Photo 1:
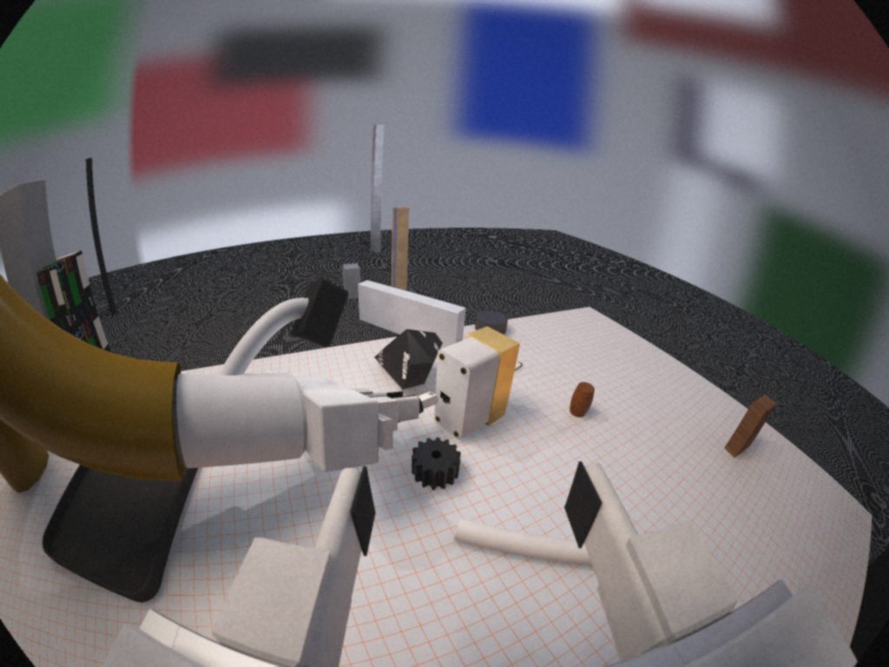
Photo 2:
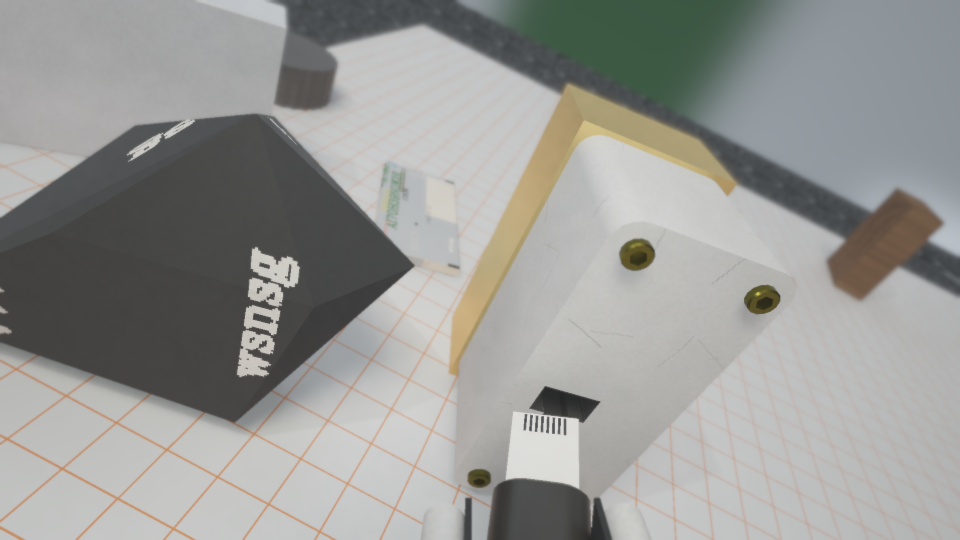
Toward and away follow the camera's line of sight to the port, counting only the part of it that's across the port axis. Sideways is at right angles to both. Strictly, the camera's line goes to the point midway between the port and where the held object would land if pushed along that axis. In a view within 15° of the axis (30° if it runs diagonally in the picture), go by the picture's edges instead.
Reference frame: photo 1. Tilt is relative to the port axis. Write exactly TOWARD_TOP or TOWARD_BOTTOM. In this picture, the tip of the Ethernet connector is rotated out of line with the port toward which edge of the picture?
TOWARD_BOTTOM
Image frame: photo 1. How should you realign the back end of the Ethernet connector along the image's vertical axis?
Tilt it down
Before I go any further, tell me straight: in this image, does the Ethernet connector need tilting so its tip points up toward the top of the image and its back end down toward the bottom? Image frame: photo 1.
Yes
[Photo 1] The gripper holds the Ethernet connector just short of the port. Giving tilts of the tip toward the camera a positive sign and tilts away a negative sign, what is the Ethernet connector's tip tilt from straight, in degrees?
+8°
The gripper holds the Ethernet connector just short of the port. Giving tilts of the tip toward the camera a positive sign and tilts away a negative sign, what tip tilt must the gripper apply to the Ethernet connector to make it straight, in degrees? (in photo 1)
-8°
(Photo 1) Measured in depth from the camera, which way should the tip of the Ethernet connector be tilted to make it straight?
Away from the camera
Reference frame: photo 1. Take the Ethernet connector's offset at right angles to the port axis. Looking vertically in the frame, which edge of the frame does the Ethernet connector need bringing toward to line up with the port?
The bottom edge
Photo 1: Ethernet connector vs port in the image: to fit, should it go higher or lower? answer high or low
low
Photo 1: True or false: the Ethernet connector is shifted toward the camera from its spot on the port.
False
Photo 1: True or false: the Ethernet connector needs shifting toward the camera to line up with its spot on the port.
True
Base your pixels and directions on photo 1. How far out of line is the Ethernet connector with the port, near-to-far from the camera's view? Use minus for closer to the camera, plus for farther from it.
+3.2 mm
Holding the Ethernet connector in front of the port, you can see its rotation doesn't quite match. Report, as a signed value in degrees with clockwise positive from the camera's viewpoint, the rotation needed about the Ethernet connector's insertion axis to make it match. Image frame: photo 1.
+22 degrees
